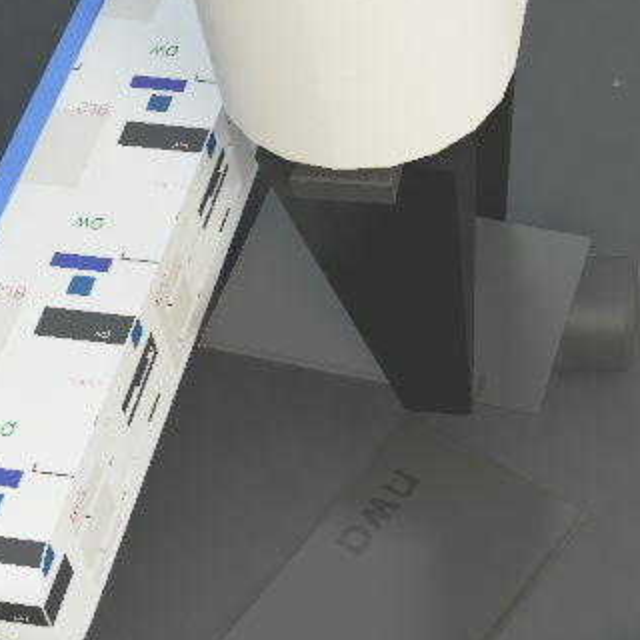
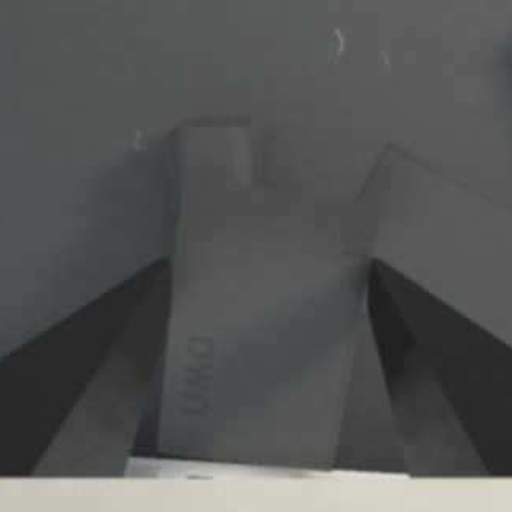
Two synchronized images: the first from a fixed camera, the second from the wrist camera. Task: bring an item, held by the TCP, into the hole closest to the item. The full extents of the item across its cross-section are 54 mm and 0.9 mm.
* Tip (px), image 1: [237, 260]
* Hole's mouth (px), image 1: [210, 259]
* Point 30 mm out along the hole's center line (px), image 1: [325, 272]
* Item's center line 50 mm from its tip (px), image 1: [425, 296]
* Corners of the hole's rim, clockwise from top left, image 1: [240, 175], [241, 182], [178, 350], [176, 343]
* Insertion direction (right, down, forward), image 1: [-0.98, -0.10, 0.14]
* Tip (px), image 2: [244, 462]
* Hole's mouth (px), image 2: [245, 481]
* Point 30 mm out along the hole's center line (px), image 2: [249, 395]
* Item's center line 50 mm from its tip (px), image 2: [265, 313]
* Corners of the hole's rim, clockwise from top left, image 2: [157, 472], [335, 484], [335, 489], [155, 478]
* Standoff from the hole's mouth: 6.9 mm
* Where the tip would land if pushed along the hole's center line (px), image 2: [243, 481]
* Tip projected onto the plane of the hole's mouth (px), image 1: [211, 257]
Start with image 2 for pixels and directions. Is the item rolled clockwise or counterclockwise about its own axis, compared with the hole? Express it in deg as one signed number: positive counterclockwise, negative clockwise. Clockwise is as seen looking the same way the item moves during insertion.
2.4
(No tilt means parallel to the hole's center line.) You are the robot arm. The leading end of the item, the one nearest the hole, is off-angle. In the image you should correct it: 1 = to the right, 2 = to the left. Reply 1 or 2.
1
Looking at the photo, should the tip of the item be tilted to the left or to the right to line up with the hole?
To the right.
